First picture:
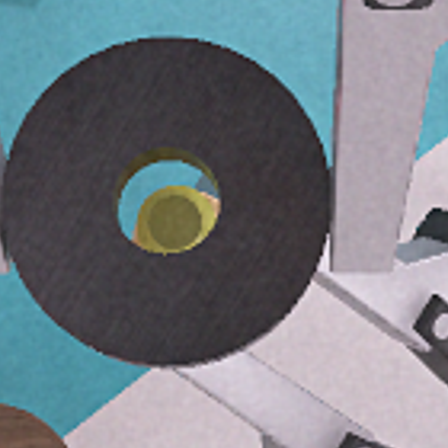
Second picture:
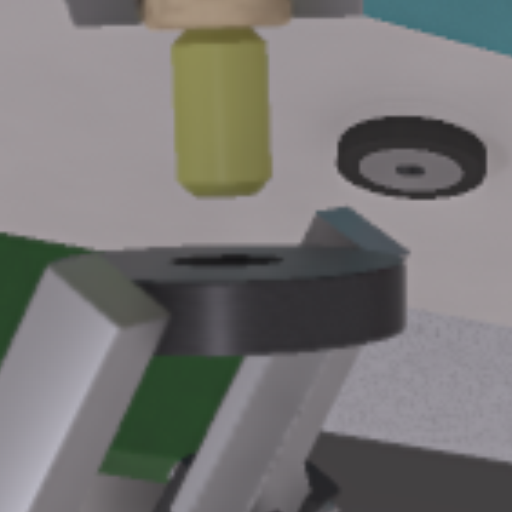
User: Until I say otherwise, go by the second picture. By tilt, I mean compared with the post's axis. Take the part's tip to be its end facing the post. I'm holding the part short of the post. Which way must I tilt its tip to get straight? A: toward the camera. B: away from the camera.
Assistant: A

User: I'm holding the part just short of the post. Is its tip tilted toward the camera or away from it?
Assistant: Away from the camera.

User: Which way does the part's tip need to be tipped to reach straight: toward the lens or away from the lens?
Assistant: Toward the lens, by 2°.
